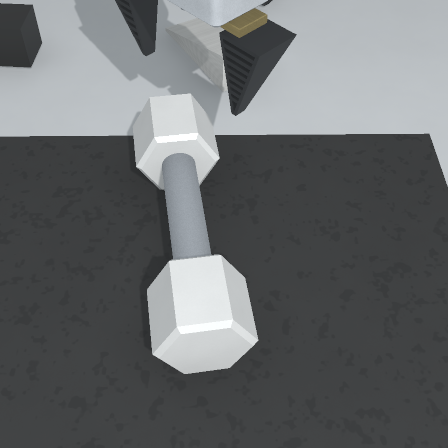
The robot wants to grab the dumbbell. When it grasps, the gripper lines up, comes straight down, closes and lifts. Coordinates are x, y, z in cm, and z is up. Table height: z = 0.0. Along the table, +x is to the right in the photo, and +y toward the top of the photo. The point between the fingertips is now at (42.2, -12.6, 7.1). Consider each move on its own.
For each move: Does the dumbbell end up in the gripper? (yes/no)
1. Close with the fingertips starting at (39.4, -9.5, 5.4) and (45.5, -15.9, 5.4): no
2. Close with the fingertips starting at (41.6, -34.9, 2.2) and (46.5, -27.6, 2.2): no
